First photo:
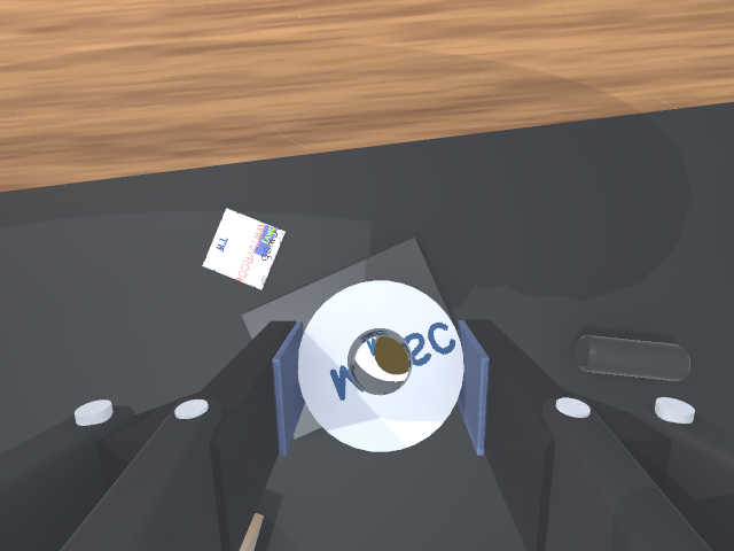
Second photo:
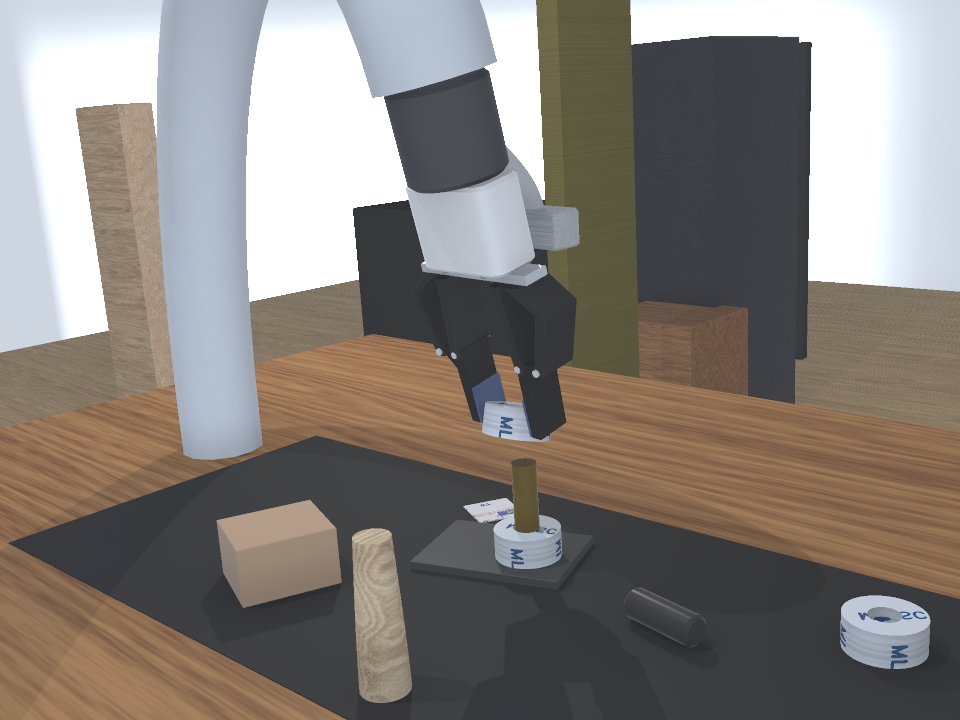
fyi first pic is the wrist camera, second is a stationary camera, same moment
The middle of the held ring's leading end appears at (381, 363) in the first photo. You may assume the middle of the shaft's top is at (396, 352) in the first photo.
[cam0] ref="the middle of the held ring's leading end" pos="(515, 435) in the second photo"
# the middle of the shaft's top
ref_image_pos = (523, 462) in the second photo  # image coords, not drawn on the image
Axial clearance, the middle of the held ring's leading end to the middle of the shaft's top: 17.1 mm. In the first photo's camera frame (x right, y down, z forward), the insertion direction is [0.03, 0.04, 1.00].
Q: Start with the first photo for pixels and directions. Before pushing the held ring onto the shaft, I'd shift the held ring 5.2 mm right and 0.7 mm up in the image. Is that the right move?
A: Not yet. Swing the held ring's back end 14° down in the image, pivoting on its leading end. Then make that move, and slide it straight on.
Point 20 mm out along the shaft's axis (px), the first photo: (398, 363)
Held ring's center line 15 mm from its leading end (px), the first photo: (380, 361)
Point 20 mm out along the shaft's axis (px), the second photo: (522, 432)
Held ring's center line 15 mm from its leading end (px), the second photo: (518, 412)
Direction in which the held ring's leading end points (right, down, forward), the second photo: [-0.11, 0.99, 0.06]
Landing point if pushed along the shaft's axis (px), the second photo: (517, 461)
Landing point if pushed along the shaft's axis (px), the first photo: (382, 353)
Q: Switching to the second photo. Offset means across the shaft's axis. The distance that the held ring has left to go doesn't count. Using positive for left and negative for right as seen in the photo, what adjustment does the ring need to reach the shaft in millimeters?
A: -4.0 mm
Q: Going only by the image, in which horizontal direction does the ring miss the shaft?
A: Leftward
